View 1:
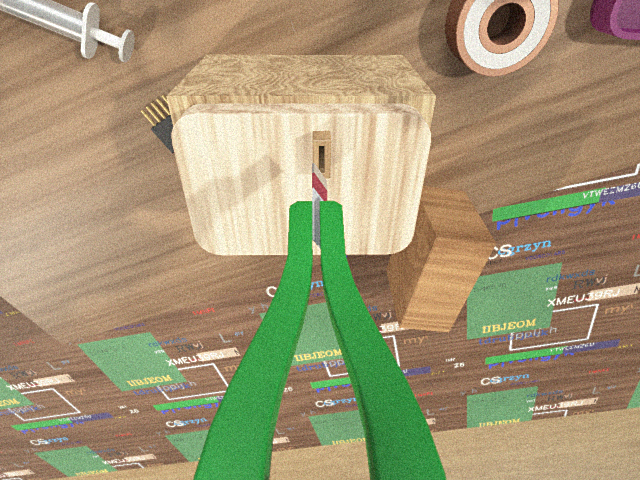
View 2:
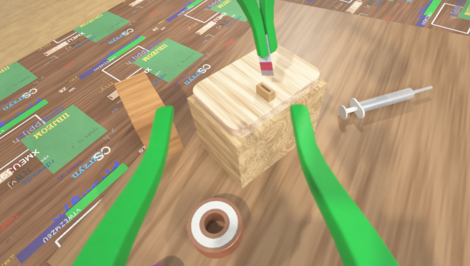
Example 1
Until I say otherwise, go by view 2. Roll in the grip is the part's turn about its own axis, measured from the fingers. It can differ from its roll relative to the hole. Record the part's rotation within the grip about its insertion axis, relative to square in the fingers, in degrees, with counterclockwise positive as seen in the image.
+28°

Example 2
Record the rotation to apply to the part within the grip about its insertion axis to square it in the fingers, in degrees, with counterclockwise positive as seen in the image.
-28°

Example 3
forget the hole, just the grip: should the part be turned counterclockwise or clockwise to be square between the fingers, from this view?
clockwise

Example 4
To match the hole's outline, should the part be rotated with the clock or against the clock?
with

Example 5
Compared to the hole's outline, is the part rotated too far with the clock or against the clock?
against

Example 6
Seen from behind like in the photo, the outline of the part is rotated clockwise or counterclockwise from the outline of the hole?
counterclockwise

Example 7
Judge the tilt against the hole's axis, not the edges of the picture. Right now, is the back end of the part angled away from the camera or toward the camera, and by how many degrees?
Away from the camera, 11 degrees

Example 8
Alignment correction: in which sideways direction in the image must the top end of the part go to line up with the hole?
Right

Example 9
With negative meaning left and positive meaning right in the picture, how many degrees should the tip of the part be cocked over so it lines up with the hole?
-10°

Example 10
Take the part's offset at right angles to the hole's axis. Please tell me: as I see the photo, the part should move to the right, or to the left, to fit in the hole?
To the left

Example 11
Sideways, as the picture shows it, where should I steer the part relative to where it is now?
Further left
